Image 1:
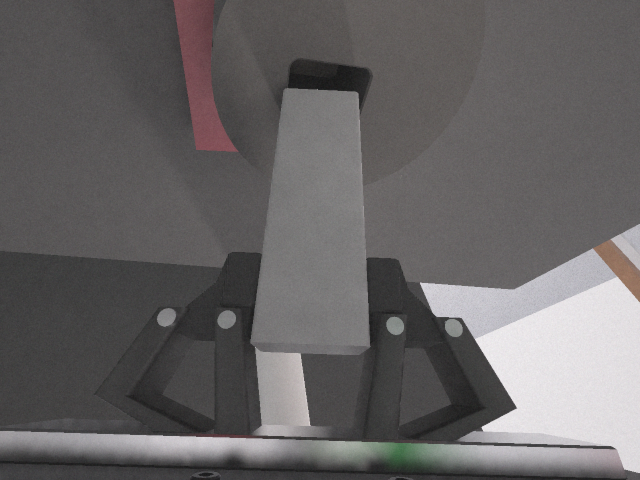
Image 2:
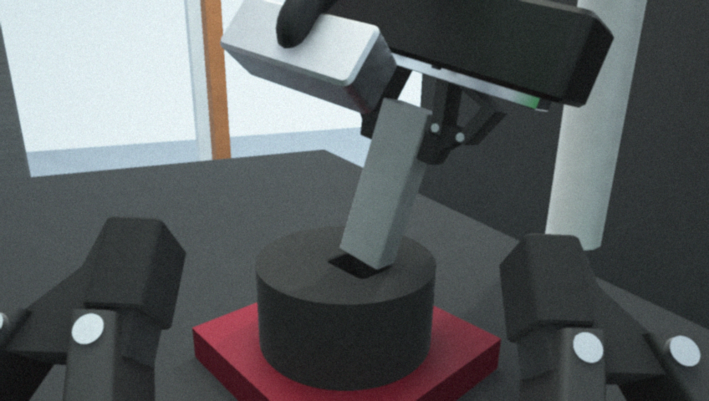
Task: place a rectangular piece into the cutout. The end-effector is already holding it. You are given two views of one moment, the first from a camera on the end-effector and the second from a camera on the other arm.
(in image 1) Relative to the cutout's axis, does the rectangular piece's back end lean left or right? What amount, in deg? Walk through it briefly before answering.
Tip at (320, 112)
50 mm back along its center line: (316, 211)
If it were straight, that would be at (348, 197)
The difference has a component of 36.5 px left
At about 2.97 px/mm, that's 36.5 / 2.97 = 12.3 mm
Its back end leans asin(12.3 / 50) = 14° that way, so its tip points right
Final answer: Left, 14 degrees

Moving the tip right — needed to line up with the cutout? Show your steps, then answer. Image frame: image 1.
Tip at (320, 112), cutout at (327, 95)
Gap along the axis ≈ 6.0 mm
Pushed straight in, it lands at (317, 104)
Its miss has a component of 11.9 px left
Scale that way ≈ 2.36 px/mm
Offset = 11.9 / 2.36 = 5.0 mm
Final answer: Yes

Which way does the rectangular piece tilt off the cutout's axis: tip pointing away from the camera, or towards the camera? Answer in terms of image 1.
Towards

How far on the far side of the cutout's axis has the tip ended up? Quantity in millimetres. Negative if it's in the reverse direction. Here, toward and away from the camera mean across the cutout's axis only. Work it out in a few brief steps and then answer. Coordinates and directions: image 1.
Image 1: tip at (320, 112), cutout at (327, 95)
Image 2: tip at (366, 254), cutout at (357, 263)
Let g be the gap along the axis, d the offset away from image 1's camera, and s the offset to the right in image 1
s ≈ -5.1 mm
In image 1 it looks 4.6 mm out along the axis: 0.51 g + 0.86 d + 0.03 s = 4.6
In image 2 it looks 5.7 mm out along the axis: 0.9 g + 0.42 d + 0.11 s = 5.7
Solving: g = 6.1 mm, d = 1.9 mm
Final answer: 1.9

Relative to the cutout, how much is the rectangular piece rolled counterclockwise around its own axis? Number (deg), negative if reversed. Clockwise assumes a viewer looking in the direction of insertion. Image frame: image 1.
10

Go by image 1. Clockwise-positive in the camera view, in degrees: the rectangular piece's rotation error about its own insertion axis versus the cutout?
-10°

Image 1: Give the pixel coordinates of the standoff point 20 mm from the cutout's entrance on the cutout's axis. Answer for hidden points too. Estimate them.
(337, 122)

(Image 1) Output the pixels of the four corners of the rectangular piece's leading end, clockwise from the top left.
(283, 87), (359, 91), (352, 133), (286, 129)

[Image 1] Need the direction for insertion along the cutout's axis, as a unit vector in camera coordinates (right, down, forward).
[-0.19, -0.80, 0.56]

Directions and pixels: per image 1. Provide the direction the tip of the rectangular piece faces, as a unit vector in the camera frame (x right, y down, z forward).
[0.03, -0.89, 0.46]

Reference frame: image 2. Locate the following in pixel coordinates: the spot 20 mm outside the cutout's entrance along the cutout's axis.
(358, 234)

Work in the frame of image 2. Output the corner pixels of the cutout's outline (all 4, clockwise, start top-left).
(325, 260), (354, 250), (391, 267), (362, 279)

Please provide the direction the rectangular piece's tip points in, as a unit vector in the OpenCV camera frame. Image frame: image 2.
[-0.27, 0.91, 0.31]

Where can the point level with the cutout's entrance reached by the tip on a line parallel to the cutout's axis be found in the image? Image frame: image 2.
(366, 263)
